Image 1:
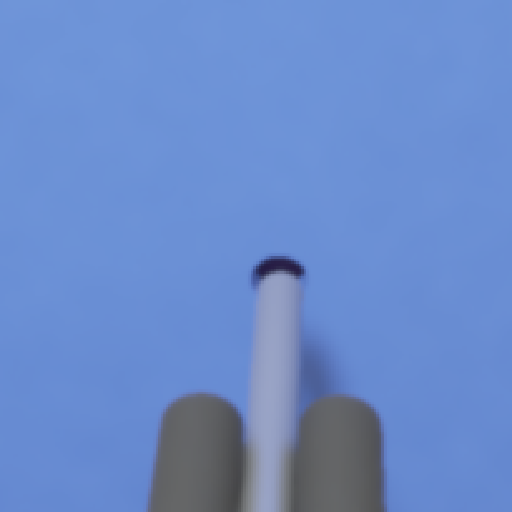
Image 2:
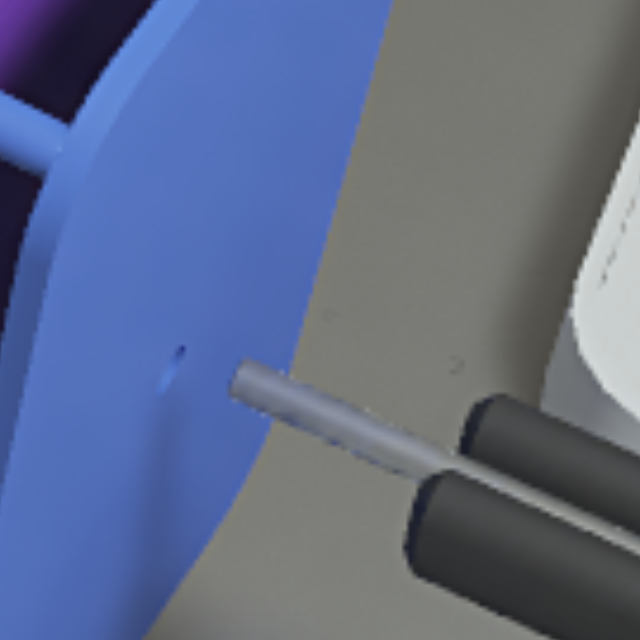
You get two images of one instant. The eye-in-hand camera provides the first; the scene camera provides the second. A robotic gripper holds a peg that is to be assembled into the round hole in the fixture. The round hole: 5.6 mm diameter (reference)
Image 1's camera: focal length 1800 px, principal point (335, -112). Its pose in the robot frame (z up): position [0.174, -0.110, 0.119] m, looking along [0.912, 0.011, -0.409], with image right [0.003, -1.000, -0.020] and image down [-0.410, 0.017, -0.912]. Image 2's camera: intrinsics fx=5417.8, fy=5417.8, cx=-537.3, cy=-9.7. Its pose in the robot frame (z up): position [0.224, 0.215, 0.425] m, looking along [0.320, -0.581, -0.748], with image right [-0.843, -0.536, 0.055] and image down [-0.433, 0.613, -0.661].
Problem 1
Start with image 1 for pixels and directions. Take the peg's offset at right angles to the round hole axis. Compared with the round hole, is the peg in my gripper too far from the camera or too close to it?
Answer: It's too close to the camera.
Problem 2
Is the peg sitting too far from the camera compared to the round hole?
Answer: No
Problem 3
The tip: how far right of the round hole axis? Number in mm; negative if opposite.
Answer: 0
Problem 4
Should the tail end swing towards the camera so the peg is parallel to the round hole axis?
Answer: no
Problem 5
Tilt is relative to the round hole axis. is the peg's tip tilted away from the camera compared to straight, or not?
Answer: yes
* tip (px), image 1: (280, 290)
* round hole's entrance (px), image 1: (279, 279)
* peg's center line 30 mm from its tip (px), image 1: (267, 506)
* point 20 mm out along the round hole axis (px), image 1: (271, 419)
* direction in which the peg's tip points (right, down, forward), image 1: [0.00, -0.35, 0.94]
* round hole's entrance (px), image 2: (170, 370)
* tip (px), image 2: (236, 376)
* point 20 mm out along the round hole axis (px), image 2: (356, 466)
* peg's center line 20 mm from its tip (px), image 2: (427, 463)
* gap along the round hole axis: 6 mm
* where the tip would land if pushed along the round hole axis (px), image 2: (178, 346)
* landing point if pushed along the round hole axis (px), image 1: (282, 250)
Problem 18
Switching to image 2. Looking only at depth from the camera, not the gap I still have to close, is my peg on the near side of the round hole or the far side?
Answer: It's on the near side.
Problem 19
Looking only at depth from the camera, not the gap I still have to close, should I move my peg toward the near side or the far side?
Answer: Toward the far side.
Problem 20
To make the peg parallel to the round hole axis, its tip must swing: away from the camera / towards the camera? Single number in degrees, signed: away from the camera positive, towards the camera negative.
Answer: -3.1
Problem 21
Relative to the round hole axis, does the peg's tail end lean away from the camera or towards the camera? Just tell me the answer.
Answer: towards
